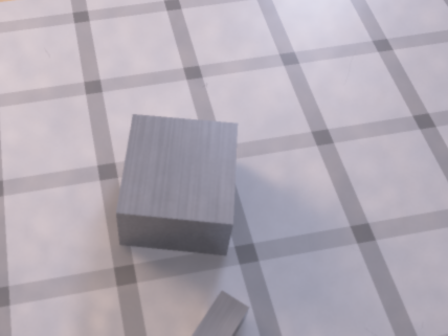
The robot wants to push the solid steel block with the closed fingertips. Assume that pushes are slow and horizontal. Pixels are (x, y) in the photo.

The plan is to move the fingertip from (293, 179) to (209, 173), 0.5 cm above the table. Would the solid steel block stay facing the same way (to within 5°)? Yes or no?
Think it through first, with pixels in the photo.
In the photo, it goes mostly left.
The center of mass is at (178, 183). Projected to the push's height, it's at (178, 193).
The push's line passes above the center of mass.
Pushing left, above the center of mass, turns it counterclockwise.
Answer: No
